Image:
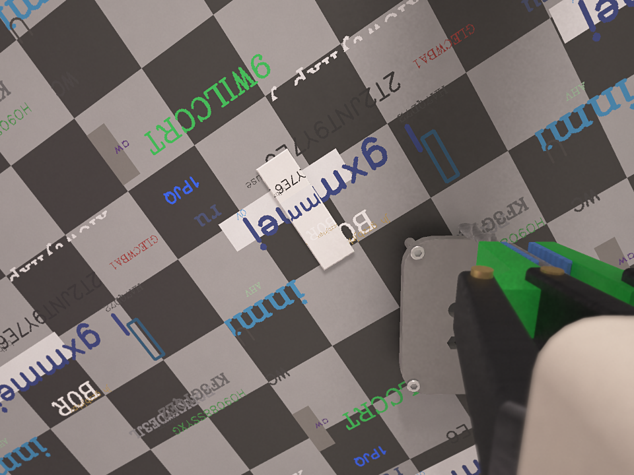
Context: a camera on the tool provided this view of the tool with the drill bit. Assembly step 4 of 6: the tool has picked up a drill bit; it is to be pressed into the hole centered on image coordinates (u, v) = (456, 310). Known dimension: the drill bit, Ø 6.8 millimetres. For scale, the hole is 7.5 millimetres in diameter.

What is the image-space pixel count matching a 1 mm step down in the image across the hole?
2.1
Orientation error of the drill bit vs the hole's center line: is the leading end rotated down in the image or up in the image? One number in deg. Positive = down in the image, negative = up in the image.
-1
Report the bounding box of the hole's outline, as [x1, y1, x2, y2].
[448, 302, 465, 317]
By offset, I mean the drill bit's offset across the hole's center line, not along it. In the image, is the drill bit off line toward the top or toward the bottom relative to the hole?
Toward the top
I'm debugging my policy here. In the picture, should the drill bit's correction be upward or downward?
Downward
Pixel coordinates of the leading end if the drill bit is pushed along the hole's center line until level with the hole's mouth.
(462, 224)
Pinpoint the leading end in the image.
(466, 226)
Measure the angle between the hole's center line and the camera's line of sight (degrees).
28
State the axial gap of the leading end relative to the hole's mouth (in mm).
6
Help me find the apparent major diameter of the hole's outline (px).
17
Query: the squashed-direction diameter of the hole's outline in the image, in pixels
16
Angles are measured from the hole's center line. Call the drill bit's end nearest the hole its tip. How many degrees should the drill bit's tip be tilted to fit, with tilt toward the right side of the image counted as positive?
2°
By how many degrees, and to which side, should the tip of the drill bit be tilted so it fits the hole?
2° to the right
